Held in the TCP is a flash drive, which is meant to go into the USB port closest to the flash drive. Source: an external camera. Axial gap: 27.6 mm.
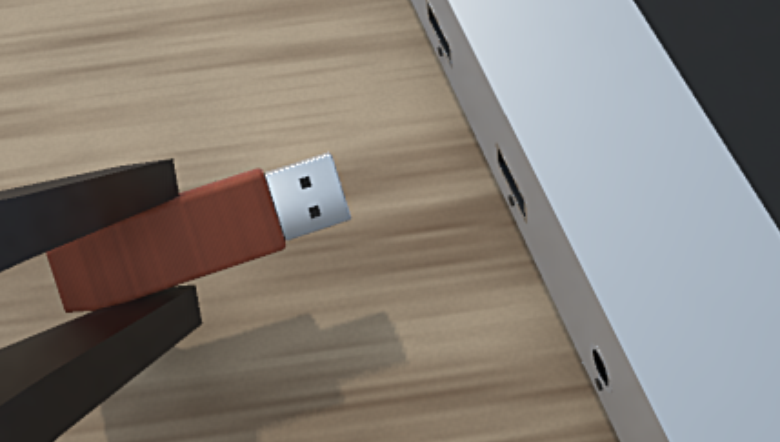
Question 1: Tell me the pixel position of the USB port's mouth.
(511, 182)
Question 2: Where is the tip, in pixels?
(340, 185)
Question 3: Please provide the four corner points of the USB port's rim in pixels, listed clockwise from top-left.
(497, 146), (525, 202), (525, 219), (498, 163)
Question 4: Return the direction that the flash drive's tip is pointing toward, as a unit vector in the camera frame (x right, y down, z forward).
[0.94, -0.30, 0.14]
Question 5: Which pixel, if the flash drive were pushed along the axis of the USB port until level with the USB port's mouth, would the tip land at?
(489, 137)
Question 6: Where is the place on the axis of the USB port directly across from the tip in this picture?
(358, 233)
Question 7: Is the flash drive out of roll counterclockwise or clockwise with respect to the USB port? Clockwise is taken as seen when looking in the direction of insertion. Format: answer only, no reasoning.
clockwise
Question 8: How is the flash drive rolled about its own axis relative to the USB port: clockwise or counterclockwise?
clockwise
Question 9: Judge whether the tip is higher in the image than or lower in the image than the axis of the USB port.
higher
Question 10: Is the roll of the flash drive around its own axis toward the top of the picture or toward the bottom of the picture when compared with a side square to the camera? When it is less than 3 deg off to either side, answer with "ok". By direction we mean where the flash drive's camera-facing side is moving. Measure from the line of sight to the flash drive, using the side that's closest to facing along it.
down
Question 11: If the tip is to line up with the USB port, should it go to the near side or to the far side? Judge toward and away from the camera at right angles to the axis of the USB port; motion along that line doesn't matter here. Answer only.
near side
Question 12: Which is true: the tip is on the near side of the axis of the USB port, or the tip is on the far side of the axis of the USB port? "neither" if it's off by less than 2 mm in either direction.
far side
